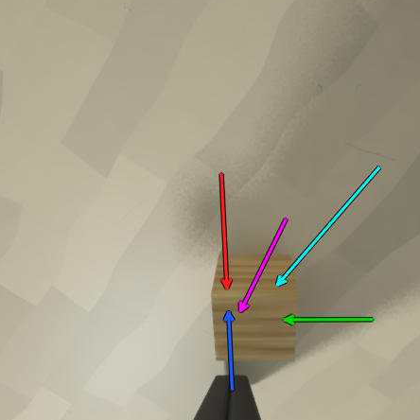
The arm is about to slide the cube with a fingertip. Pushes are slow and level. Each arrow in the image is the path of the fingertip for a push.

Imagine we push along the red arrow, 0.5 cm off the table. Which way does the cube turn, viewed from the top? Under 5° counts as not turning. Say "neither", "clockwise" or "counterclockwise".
counterclockwise
